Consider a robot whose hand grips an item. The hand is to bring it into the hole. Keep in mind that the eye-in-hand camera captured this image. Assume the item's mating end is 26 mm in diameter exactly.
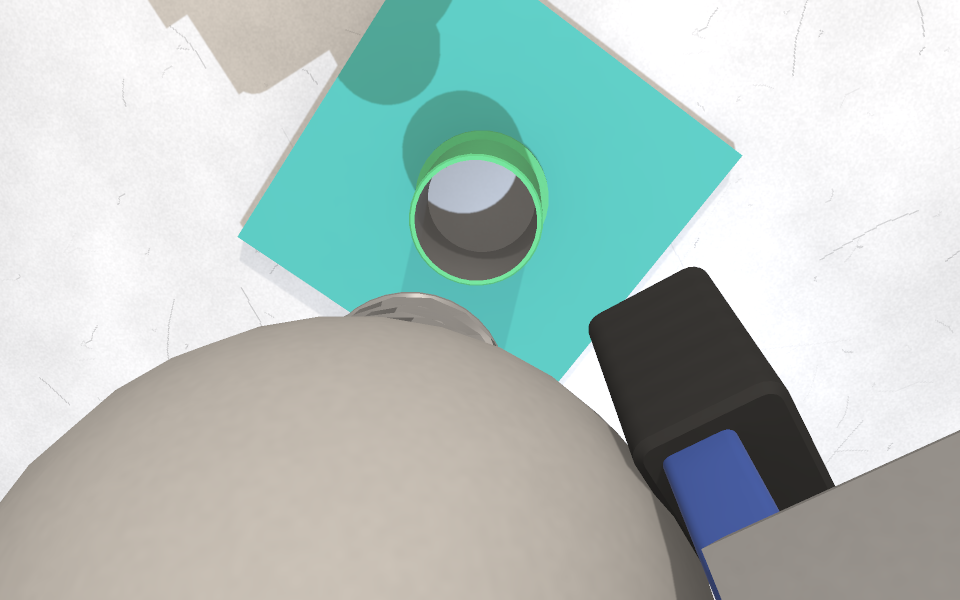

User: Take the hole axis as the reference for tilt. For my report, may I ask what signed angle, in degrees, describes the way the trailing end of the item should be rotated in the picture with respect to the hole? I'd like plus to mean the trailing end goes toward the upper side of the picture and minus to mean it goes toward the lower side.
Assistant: -2°

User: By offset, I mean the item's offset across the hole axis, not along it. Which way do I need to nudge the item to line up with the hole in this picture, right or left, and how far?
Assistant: Right, 4.4 mm

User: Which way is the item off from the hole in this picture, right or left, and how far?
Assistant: Left, 4.4 mm

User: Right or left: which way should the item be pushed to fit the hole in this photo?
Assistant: It should be pushed to the right.

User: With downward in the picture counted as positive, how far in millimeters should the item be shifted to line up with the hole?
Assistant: -6.0 mm

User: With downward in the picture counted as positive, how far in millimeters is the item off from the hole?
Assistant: +6.0 mm

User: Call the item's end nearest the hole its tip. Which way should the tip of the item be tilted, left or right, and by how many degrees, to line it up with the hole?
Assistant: Right, 3 degrees

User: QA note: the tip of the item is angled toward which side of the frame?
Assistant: Left

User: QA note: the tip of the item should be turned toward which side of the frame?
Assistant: Right
